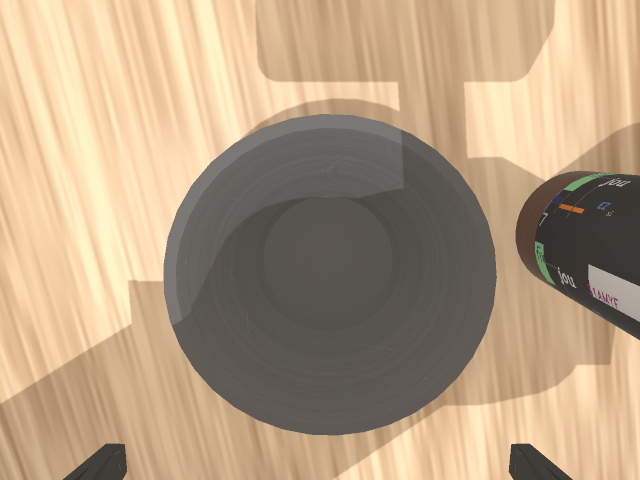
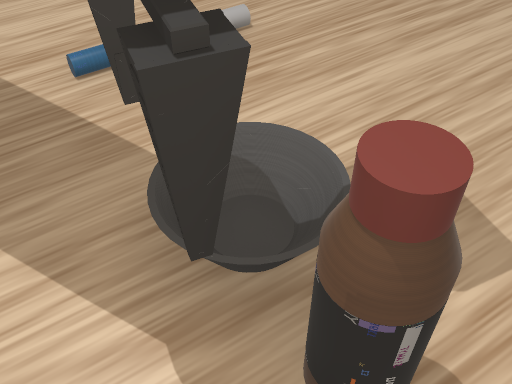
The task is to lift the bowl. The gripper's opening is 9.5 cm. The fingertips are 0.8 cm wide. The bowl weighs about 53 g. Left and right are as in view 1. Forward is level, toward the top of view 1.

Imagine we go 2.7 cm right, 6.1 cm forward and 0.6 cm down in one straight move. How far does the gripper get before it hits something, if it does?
About 3.3 cm
